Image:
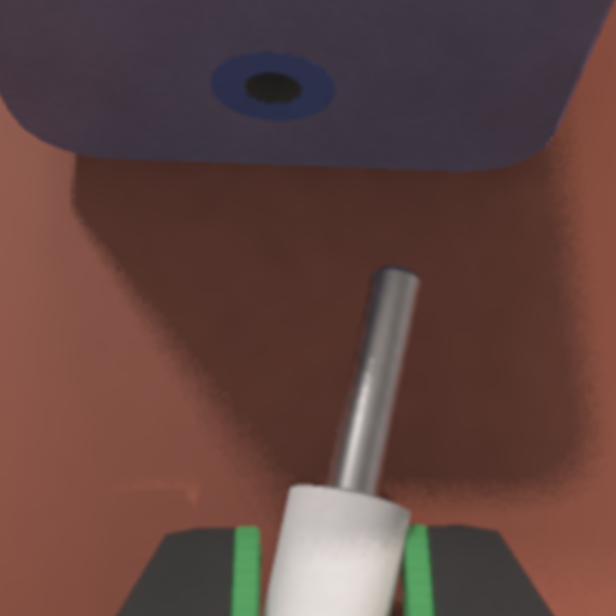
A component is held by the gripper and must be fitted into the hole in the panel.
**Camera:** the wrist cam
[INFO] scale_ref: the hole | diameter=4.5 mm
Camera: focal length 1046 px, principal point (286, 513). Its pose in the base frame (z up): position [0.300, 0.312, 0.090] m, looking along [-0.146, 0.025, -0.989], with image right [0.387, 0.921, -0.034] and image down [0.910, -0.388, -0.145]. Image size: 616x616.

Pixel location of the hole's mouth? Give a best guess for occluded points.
(272, 88)
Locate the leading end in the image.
(397, 272)
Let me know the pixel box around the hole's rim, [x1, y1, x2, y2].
[243, 71, 301, 103]
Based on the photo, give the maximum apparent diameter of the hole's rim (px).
58 px
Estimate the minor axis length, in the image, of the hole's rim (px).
32 px
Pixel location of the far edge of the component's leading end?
(396, 279)
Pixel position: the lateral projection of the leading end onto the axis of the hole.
(262, 262)
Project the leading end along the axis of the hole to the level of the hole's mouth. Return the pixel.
(405, 98)
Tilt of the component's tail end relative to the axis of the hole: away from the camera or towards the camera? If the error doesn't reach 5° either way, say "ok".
ok
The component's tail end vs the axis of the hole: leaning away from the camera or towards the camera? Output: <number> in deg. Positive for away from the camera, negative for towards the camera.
0.6
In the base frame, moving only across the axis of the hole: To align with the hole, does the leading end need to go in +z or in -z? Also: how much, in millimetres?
+z, 0.9 mm
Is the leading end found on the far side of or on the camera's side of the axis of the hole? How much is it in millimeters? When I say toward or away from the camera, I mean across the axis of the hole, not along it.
Far side, 0.8 mm
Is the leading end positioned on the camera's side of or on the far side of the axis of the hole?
Far side
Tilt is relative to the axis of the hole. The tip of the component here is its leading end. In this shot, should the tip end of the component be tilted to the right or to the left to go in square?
It should be tilted to the left.
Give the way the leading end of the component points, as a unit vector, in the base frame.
[-0.82, 0.57, 0.01]
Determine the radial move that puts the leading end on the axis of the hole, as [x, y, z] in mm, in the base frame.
[-4.5, -9.3, 0.9]
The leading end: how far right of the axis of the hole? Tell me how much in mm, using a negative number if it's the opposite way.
10.3
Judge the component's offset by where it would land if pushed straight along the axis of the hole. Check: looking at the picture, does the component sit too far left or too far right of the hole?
Too far right
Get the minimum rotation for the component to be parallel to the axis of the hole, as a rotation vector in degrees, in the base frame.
[0, 0, 9]
